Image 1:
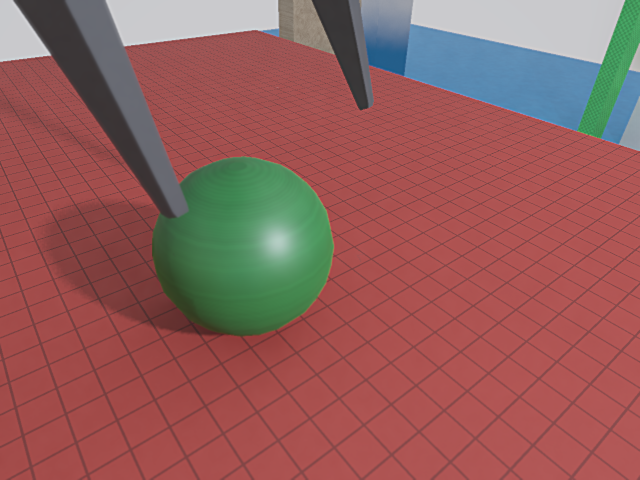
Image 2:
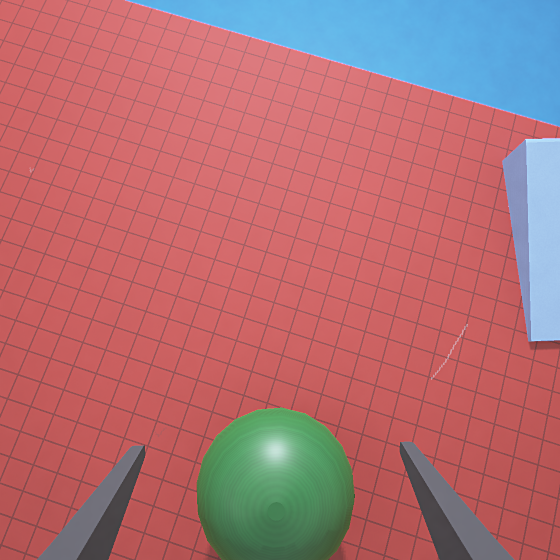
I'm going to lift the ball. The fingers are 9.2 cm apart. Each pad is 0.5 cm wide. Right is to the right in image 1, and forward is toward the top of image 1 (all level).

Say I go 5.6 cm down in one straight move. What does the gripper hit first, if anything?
Nothing
